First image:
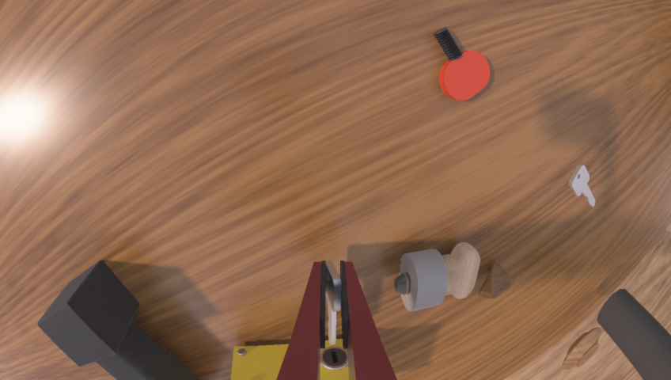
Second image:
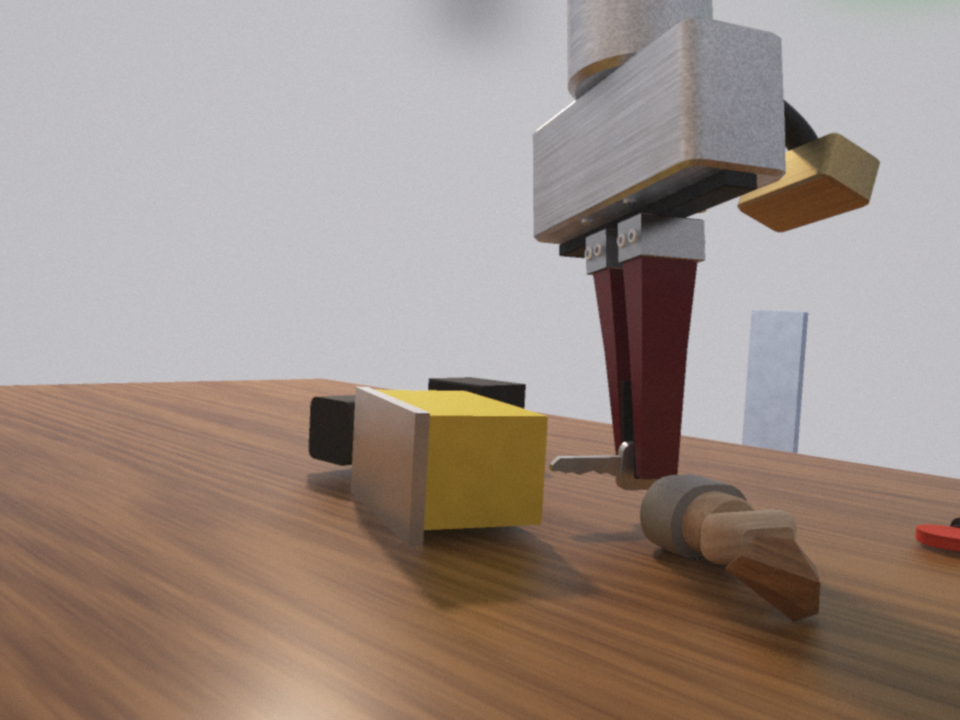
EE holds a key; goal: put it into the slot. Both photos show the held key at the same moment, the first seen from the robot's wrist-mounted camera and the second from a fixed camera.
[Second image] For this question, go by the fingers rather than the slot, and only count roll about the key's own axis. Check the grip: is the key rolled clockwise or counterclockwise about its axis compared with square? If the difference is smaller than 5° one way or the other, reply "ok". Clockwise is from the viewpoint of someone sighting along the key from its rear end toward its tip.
counterclockwise
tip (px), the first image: (331, 342)
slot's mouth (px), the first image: (334, 357)
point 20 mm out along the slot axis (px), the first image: (335, 334)
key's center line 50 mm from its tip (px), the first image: (332, 270)
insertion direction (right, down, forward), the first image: [0.00, 0.93, 0.37]
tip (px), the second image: (550, 467)
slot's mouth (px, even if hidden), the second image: (521, 469)
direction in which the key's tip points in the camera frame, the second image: [-0.93, -0.03, -0.37]
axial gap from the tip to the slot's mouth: 13 mm
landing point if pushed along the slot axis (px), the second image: (519, 467)
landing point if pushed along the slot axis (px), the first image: (331, 357)
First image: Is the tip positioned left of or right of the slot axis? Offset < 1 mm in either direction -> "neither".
left
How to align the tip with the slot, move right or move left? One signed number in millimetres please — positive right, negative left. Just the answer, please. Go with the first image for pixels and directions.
2
